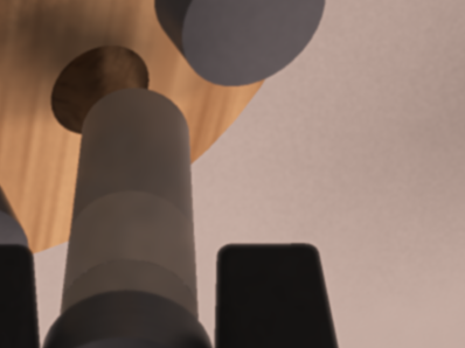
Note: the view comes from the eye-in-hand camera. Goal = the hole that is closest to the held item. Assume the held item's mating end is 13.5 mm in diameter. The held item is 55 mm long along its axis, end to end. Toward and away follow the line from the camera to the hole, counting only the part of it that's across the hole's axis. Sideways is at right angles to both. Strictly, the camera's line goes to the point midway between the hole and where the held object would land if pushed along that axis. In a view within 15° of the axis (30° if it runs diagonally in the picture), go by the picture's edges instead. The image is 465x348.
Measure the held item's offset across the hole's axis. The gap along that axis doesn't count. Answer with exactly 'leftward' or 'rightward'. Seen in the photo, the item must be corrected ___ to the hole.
leftward

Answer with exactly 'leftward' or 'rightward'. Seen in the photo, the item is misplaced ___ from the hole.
rightward

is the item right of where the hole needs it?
yes

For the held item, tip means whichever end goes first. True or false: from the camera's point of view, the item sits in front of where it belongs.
True

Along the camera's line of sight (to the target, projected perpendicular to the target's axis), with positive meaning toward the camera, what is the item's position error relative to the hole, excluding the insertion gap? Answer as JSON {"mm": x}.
{"mm": 1}

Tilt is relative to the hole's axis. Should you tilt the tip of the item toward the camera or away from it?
toward

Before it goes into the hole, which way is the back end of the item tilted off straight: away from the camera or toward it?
The back end is tilted 21° toward the camera.

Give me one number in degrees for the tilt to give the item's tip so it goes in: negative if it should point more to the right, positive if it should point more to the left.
+15°

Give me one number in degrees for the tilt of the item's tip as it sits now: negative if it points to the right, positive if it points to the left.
-15°
